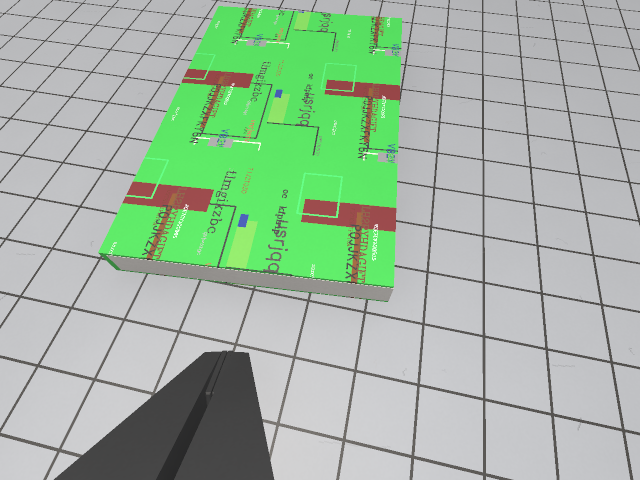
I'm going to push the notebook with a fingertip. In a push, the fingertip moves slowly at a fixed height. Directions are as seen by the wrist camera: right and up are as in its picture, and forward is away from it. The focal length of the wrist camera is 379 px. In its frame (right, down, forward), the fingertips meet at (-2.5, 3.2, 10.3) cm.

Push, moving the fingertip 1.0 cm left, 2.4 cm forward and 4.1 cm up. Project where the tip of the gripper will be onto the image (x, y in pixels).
(215, 214)

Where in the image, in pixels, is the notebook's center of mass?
(284, 121)

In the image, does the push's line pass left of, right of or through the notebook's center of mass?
Left of it

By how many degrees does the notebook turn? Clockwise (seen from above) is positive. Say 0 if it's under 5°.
7
